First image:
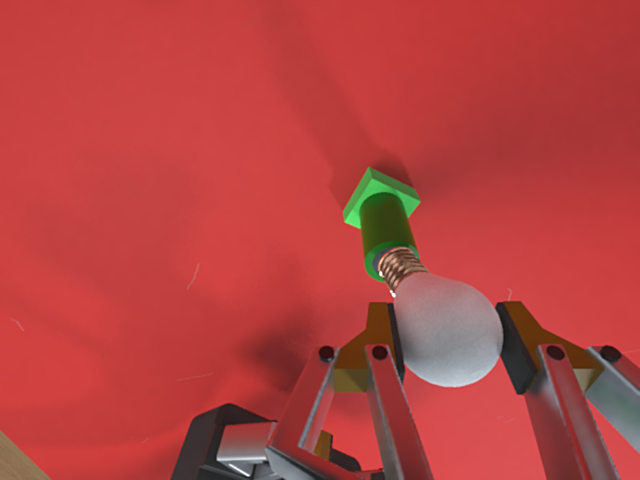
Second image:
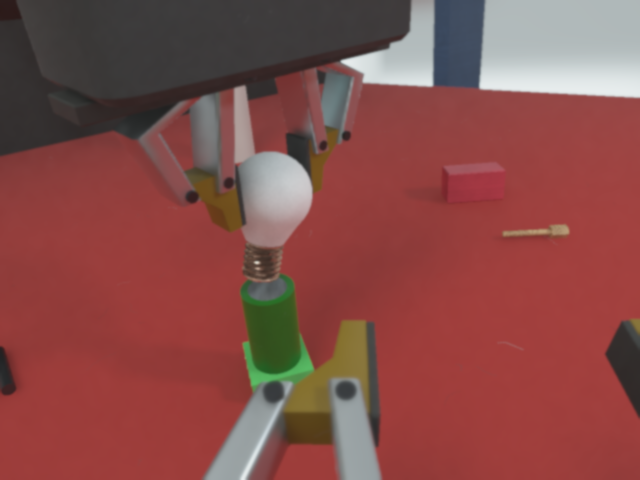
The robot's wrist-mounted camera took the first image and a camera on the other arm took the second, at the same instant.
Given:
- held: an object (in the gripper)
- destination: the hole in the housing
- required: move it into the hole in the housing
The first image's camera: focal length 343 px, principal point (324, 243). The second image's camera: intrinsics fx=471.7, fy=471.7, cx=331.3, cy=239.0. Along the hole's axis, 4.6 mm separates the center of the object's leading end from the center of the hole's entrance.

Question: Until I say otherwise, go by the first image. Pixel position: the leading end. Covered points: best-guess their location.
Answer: (395, 261)
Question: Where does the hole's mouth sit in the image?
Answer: (392, 262)
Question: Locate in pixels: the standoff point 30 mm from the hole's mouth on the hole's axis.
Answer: (402, 316)
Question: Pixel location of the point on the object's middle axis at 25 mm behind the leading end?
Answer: (425, 303)
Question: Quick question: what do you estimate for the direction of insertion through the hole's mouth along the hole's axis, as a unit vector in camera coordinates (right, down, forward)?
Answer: [0.02, -0.61, 0.79]
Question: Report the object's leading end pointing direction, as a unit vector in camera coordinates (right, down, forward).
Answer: [-0.28, -0.57, 0.77]
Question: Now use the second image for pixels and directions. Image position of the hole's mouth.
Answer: (267, 288)
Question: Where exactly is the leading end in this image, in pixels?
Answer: (260, 275)
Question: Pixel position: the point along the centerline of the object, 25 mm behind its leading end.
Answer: (267, 222)
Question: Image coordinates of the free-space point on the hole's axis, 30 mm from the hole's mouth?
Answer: (259, 230)
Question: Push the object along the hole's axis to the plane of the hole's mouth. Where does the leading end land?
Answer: (261, 283)
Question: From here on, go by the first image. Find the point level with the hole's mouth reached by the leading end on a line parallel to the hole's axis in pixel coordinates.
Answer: (393, 254)
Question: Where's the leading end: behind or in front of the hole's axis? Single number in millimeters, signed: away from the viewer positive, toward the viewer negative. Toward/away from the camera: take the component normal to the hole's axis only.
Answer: -4
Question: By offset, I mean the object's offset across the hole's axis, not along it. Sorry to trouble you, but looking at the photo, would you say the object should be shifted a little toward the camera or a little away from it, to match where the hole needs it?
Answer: away
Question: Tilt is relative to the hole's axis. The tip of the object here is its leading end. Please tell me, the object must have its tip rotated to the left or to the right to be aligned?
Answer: To the right.
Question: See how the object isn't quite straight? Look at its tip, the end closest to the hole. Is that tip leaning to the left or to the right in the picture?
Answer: Left
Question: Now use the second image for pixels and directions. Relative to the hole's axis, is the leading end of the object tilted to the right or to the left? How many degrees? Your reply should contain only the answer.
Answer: left, 14°
